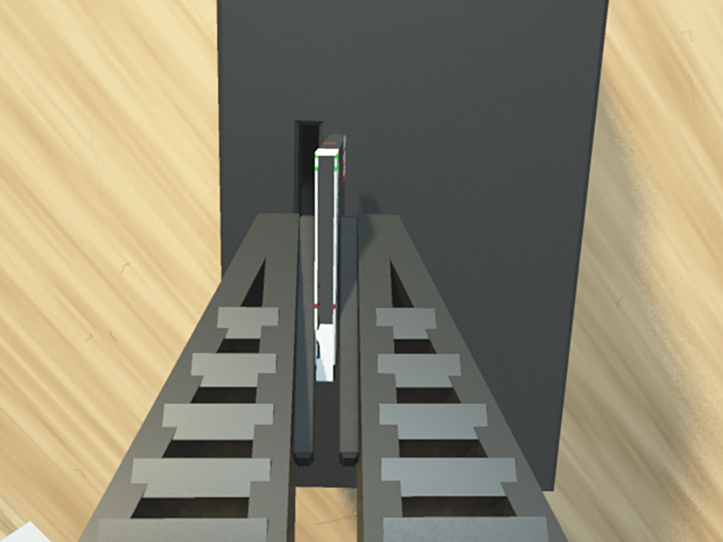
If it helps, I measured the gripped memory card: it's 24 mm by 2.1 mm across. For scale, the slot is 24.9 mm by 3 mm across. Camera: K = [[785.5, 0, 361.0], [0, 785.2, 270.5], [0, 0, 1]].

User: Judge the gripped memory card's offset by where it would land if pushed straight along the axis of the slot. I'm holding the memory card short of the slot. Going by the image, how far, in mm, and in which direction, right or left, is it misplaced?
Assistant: 4.4 mm, right
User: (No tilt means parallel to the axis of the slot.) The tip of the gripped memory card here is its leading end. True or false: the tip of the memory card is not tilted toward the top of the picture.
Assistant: True
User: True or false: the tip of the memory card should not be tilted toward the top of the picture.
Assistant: False
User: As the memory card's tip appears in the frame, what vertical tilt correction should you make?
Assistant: Tip tilted up
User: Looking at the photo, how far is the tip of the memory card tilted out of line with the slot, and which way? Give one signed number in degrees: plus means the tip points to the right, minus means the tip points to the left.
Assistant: 2°
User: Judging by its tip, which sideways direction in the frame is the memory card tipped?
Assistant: Right
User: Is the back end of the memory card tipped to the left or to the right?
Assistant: left
